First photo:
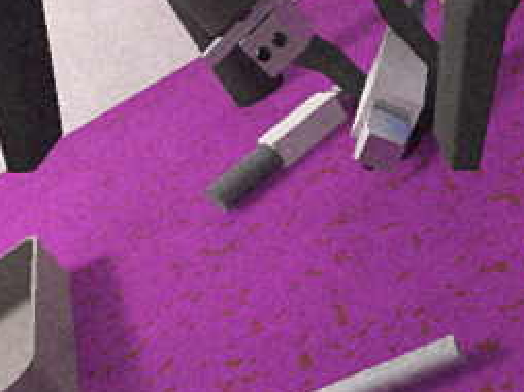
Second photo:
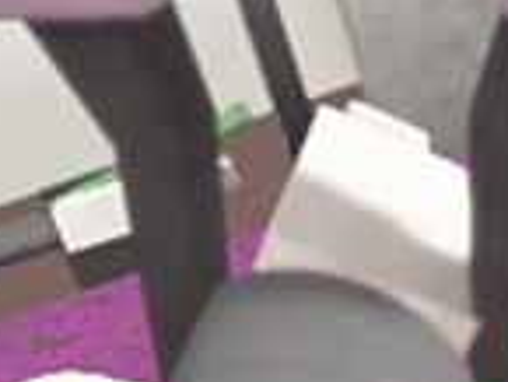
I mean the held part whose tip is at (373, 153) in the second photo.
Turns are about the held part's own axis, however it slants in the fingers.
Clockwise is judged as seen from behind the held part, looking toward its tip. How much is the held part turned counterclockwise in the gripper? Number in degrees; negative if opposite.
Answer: -25.4
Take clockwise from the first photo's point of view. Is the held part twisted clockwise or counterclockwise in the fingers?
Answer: counterclockwise
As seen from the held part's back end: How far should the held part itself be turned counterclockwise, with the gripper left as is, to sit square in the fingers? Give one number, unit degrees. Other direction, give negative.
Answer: 25.4
